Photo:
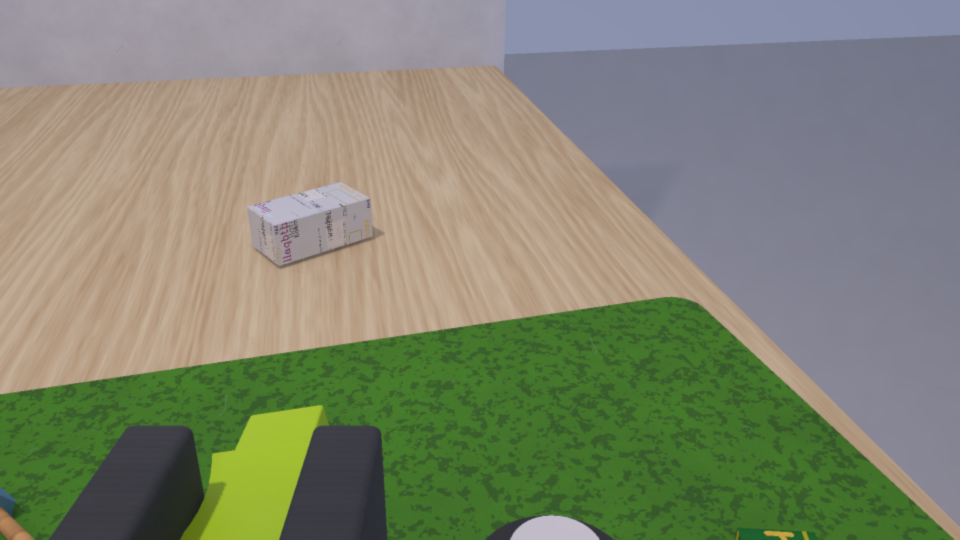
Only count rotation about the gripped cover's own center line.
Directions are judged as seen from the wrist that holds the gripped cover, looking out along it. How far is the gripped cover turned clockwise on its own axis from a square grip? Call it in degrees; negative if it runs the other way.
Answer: -9.9
